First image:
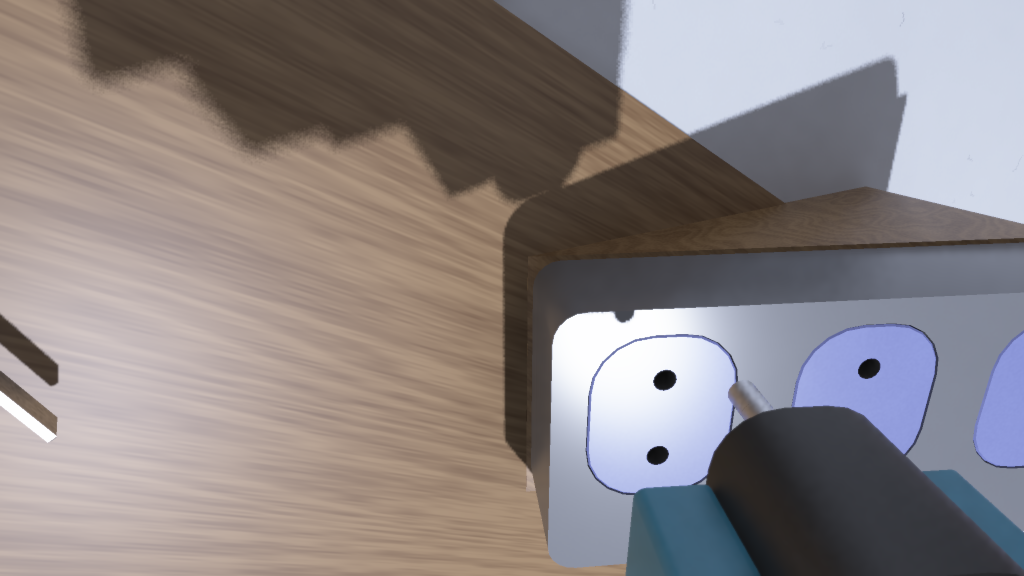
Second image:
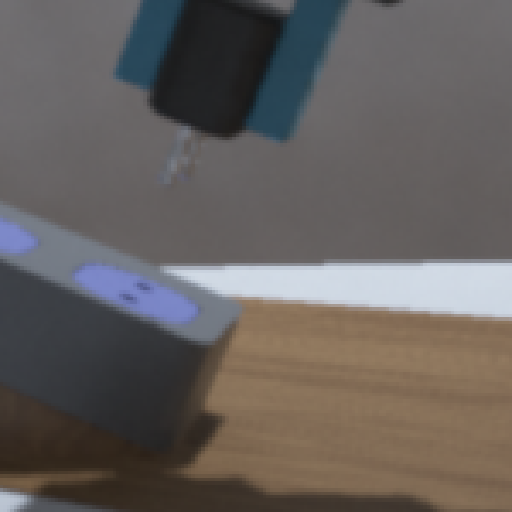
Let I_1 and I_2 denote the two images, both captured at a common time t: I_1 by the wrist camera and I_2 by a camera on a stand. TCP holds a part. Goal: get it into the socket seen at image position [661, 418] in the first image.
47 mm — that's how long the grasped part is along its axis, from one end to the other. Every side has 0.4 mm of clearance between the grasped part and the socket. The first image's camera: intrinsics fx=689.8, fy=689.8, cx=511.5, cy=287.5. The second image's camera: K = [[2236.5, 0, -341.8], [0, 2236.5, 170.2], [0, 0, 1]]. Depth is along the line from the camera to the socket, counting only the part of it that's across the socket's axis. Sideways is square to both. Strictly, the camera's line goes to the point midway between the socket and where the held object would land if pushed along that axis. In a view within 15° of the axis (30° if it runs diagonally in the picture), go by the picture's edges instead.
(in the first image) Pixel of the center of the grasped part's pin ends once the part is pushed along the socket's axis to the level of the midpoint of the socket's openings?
[666, 345]
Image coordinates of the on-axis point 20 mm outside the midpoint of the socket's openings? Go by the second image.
[164, 221]
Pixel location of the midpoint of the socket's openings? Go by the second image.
[136, 292]
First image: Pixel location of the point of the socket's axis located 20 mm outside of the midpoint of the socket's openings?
[693, 478]
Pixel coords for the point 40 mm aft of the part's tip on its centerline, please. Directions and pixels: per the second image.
[233, 28]
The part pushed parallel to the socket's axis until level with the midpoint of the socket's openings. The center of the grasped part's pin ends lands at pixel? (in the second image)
[124, 303]
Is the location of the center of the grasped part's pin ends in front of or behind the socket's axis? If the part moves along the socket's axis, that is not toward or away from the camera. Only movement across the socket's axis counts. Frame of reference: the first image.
In front
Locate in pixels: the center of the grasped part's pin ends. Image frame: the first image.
[731, 442]
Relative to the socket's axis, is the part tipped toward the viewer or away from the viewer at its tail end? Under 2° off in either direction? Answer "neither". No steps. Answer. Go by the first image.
neither
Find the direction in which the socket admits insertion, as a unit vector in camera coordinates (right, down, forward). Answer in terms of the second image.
[-0.31, 0.92, 0.23]
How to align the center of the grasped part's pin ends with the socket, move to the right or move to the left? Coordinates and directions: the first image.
Left
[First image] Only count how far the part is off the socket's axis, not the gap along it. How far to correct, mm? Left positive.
9 mm
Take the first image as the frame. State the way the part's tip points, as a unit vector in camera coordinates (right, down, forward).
[-0.10, -0.38, 0.92]
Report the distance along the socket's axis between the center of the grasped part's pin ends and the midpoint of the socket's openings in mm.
34 mm
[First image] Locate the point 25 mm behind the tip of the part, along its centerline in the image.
[810, 558]
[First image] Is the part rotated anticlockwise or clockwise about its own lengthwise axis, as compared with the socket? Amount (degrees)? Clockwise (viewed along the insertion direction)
Clockwise, 1°
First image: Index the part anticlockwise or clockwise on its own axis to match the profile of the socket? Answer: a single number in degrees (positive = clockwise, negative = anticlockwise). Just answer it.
-1
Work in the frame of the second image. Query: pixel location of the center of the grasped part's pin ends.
[173, 180]
